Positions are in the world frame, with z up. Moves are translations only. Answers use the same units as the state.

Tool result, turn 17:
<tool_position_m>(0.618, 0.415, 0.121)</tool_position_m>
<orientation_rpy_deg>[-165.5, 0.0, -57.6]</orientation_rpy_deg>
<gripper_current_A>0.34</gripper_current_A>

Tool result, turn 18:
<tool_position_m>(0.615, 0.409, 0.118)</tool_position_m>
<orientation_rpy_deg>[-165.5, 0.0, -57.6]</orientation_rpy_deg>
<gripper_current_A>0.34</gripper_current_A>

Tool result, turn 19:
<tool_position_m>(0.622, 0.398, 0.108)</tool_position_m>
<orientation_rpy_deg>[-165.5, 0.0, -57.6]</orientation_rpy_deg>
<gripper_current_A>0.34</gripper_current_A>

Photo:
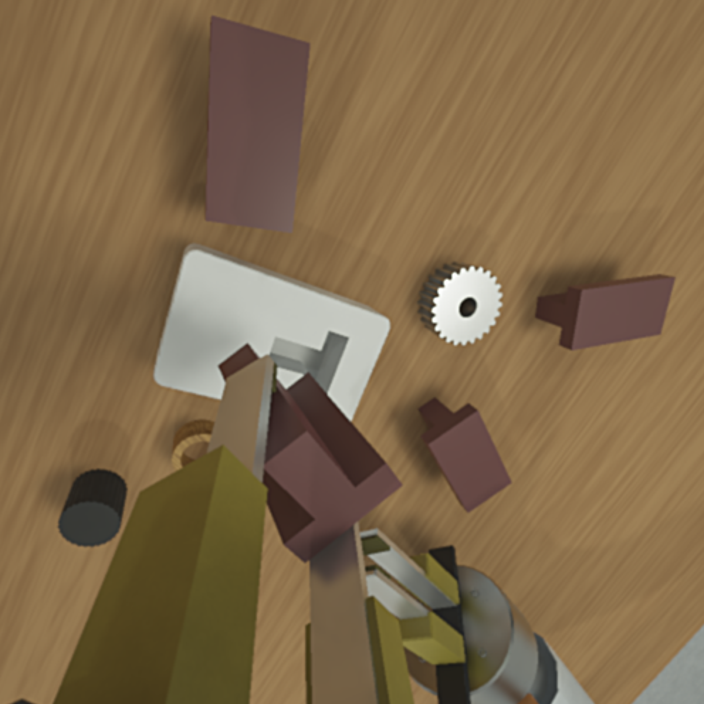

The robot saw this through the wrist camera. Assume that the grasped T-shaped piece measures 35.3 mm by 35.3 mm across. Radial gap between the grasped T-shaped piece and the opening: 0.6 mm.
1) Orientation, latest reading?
[-165.5, 0.0, -57.6]
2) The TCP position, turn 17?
(0.618, 0.415, 0.121)
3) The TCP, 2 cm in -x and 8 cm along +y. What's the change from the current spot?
(-0.020, 0.080, 0.000)
